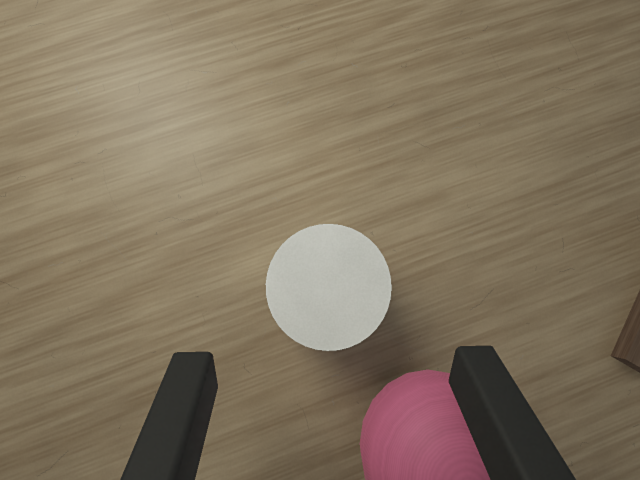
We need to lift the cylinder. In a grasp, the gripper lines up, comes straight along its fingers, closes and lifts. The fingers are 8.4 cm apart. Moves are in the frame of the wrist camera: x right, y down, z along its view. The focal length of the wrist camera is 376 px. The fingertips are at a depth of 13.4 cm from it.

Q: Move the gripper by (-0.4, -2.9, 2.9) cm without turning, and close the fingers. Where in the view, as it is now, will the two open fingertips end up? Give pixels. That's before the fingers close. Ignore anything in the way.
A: (226, 279) and (419, 276)

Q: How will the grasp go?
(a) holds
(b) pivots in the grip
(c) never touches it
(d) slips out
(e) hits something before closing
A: a

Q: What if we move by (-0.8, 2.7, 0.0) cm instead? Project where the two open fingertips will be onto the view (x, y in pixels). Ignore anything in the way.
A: (194, 447) and (429, 440)

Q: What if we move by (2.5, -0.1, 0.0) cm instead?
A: (287, 367) and (520, 362)
